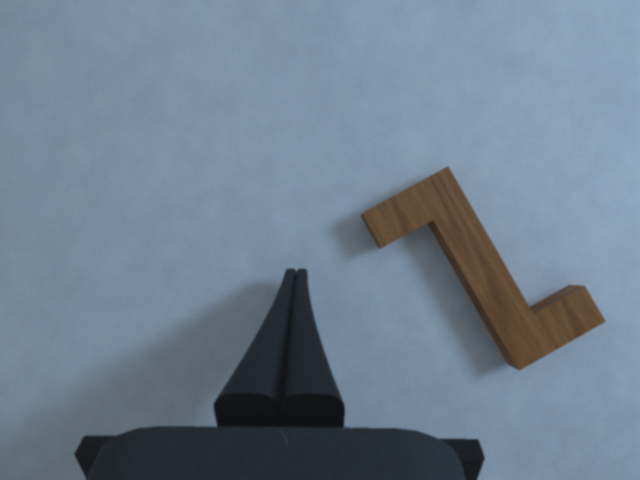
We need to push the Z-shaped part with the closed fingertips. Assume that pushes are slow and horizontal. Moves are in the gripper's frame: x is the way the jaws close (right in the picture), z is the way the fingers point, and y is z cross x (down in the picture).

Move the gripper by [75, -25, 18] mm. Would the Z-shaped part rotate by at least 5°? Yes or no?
Yes
